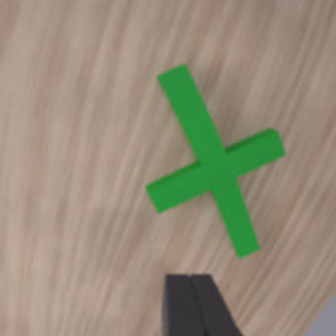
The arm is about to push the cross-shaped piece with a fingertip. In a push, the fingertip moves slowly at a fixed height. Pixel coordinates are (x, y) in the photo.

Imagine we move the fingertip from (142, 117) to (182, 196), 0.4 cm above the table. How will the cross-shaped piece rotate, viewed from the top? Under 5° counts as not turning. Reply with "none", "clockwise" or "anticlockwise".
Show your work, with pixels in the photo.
In the photo, it goes mostly down.
The center of mass is at (216, 169).
The push's line passes left of the center of mass.
Pushing down, left of the center of mass, turns it counterclockwise.
Answer: anticlockwise
